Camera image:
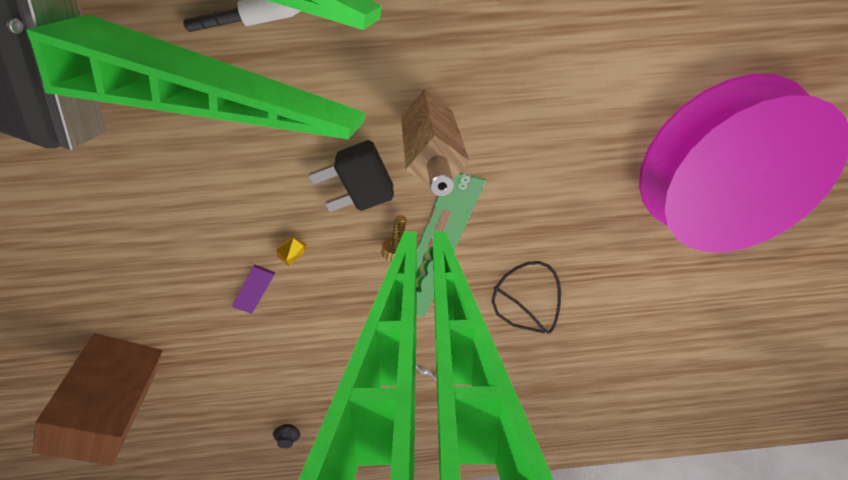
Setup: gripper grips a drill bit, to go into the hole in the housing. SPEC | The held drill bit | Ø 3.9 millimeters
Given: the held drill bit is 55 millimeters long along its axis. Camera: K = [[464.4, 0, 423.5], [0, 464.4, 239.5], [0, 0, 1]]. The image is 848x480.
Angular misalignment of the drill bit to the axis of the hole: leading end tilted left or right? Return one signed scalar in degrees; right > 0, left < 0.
15
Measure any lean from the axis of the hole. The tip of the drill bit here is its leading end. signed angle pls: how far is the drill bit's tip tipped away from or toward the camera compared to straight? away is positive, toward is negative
+10°
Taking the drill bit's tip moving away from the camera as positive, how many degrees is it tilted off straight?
10°
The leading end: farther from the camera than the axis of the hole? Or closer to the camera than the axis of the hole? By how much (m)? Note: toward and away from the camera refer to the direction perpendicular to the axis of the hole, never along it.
0.000 m
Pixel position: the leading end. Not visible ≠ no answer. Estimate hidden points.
(445, 212)
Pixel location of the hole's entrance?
(442, 186)
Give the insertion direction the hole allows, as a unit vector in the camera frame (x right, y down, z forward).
[-0.08, -0.59, 0.80]
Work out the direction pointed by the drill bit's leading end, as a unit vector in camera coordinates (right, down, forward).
[0.21, -0.49, 0.85]
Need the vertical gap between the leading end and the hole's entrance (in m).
0.022
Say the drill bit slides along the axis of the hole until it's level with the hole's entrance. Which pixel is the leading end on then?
(440, 186)
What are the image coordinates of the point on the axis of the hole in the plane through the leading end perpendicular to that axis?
(448, 213)
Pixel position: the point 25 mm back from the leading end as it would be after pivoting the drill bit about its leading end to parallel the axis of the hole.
(453, 249)
